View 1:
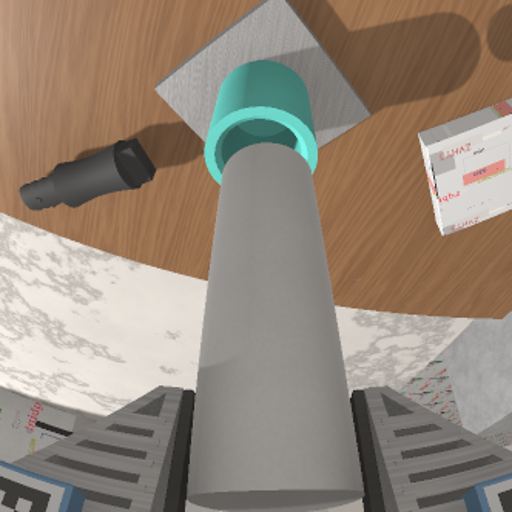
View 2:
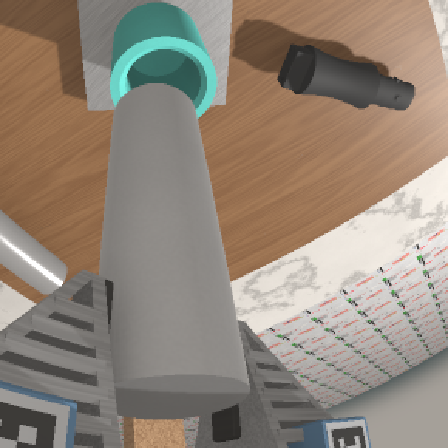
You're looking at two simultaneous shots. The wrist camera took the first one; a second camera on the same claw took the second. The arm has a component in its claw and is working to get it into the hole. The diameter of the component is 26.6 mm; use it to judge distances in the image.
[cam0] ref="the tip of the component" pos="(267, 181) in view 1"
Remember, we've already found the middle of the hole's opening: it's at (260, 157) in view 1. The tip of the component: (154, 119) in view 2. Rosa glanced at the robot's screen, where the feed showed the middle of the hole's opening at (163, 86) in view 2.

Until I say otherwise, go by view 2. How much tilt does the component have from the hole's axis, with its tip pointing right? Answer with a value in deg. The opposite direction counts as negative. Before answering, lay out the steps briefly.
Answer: Tip at (154, 119)
50 mm back along its center line: (161, 243)
If it were straight, that would be at (169, 241)
The difference has a component of 8.1 px left
At about 4.51 px/mm, that's 8.1 / 4.51 = 1.8 mm
Its back end leans asin(1.8 / 50) = 2° that way, so its tip points right
Answer: 2
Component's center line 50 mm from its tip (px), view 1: (270, 325)
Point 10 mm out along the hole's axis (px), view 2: (166, 100)
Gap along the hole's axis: 18.5 mm
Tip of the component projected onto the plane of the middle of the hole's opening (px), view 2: (151, 91)
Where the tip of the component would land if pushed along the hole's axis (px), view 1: (267, 146)

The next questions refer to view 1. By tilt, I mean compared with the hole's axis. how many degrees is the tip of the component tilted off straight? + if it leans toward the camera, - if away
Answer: -2°

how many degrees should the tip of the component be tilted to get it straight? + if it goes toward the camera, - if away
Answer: +2°
